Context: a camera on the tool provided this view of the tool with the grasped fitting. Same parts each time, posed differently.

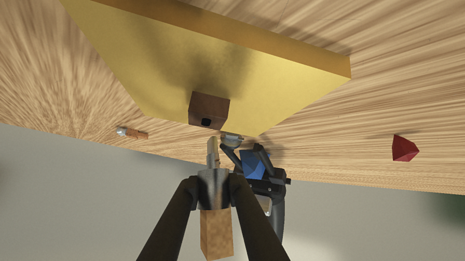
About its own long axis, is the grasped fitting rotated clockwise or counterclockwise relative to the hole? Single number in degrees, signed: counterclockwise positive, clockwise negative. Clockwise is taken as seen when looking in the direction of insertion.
-6

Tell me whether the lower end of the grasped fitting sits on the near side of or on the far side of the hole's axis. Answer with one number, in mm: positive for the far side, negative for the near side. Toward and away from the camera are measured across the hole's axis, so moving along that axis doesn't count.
1

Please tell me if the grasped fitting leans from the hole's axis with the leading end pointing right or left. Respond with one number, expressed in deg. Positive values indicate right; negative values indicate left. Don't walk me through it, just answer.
-11

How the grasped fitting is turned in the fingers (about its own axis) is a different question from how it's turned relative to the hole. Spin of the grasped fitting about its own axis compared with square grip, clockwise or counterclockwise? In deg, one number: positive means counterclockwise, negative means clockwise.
-15
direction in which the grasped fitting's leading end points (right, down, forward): [-0.07, -0.95, 0.31]

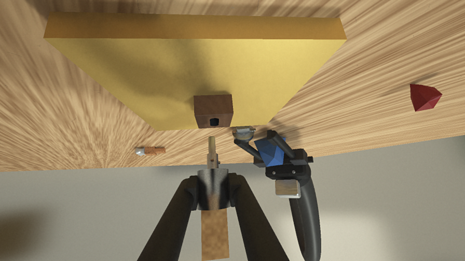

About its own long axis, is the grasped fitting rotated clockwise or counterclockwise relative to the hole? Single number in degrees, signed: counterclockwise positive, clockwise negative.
1

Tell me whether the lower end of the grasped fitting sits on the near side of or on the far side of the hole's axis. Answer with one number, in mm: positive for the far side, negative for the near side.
0

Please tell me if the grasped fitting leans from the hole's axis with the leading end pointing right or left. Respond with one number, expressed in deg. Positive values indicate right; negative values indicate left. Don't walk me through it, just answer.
1

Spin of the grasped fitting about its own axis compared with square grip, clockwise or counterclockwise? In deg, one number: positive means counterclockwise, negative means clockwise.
0
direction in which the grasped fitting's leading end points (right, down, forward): [-0.07, -0.95, 0.31]

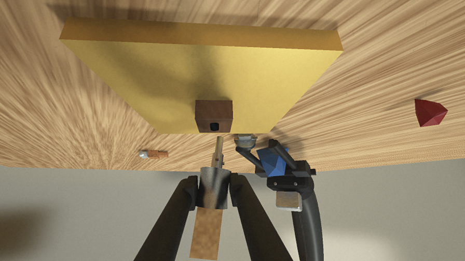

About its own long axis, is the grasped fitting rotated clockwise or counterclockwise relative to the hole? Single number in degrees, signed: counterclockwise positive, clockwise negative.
0

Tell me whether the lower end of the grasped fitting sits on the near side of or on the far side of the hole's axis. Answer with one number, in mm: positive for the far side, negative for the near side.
-2

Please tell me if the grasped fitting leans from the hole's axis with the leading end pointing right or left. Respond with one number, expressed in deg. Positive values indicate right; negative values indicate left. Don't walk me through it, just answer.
8

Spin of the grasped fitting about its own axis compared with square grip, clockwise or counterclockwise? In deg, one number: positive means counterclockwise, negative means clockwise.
0
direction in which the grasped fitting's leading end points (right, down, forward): [0.11, -0.93, 0.36]

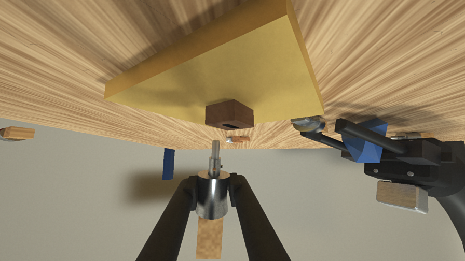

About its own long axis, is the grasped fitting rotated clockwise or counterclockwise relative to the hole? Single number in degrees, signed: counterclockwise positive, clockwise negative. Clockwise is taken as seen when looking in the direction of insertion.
-38

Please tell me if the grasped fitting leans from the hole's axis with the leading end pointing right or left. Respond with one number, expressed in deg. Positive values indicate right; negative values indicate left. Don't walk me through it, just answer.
3

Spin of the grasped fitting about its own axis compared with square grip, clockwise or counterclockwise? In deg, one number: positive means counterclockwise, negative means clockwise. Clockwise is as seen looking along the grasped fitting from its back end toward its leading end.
1
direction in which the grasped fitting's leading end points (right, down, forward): [0.06, -1.00, 0.05]
